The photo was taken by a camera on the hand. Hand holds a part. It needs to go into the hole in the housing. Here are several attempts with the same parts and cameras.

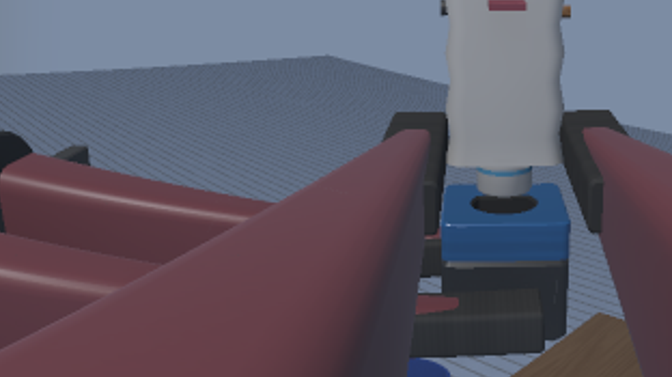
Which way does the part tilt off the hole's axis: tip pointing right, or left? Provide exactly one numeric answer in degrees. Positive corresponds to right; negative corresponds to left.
0
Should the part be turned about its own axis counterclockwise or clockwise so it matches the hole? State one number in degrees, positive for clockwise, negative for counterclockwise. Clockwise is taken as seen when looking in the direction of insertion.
0
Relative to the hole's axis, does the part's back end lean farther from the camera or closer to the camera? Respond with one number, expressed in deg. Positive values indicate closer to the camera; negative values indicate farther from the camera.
0
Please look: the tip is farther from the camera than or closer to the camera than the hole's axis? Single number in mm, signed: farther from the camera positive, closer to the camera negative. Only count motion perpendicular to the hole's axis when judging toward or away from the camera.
0.0
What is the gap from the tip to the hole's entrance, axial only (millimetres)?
2.8 mm

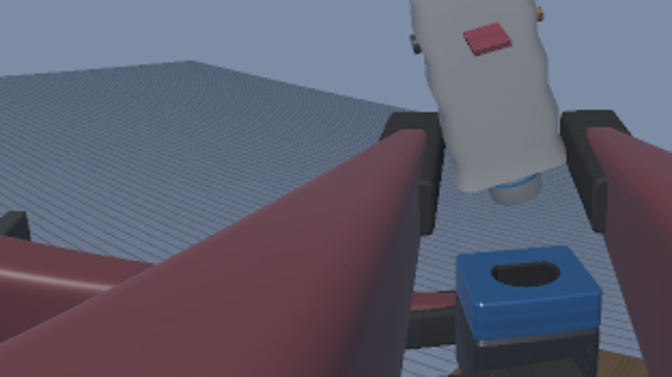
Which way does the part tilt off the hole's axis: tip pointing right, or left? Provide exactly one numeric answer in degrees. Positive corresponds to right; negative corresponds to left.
12
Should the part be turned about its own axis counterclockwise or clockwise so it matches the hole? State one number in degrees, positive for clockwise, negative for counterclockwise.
-1
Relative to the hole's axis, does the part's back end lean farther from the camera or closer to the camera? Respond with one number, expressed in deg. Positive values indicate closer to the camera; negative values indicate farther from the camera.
14
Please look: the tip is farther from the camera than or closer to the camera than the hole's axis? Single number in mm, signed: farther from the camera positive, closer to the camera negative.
9.4
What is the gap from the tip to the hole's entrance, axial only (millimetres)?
12.5 mm

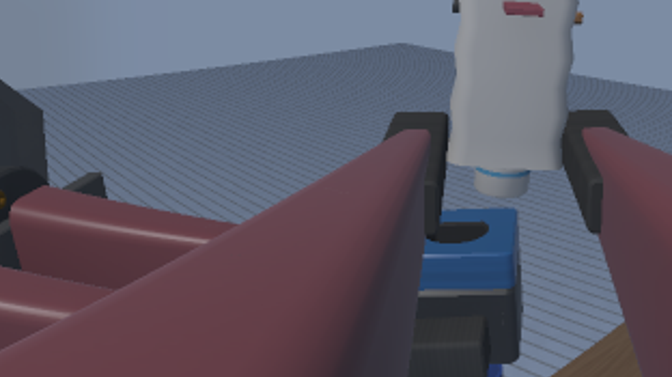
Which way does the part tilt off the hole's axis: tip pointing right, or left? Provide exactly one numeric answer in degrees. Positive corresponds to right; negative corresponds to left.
-8
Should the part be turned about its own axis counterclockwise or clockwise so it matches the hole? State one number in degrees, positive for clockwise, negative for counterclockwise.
6
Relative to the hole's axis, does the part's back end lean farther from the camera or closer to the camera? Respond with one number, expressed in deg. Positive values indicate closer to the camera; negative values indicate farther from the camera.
0
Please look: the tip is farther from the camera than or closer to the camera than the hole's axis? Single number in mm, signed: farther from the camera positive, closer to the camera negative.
-1.2
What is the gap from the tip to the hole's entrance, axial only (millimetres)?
8.2 mm

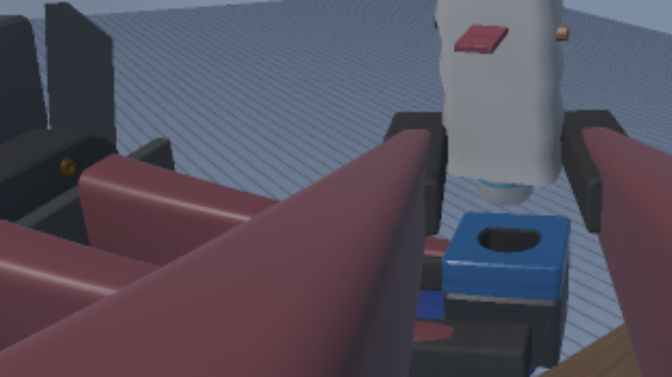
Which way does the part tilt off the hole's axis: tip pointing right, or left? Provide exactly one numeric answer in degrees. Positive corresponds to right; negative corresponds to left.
1
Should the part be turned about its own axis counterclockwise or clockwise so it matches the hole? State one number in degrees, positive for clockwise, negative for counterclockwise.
-7
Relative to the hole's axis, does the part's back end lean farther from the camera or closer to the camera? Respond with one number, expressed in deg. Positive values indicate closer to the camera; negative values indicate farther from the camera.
8
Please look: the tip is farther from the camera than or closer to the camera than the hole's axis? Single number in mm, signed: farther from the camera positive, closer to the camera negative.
-3.0
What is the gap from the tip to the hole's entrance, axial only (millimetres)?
11.3 mm

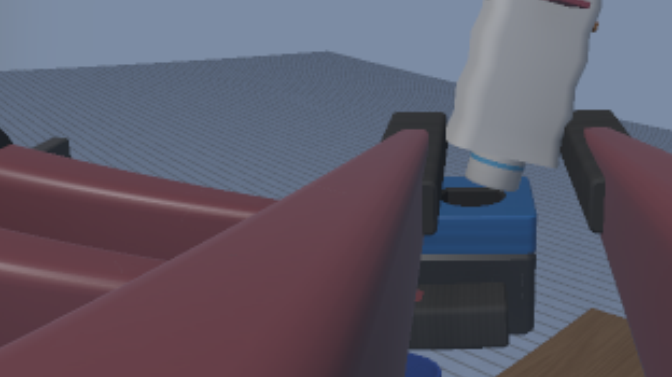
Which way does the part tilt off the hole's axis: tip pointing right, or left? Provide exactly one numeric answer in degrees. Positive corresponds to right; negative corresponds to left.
-16
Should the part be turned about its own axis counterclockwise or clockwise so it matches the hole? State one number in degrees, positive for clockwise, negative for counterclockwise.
15
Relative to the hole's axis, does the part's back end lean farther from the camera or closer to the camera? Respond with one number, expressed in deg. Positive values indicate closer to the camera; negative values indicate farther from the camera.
-8
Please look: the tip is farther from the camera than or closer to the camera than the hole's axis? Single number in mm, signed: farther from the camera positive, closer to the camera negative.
-0.1
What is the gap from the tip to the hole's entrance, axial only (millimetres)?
2.3 mm
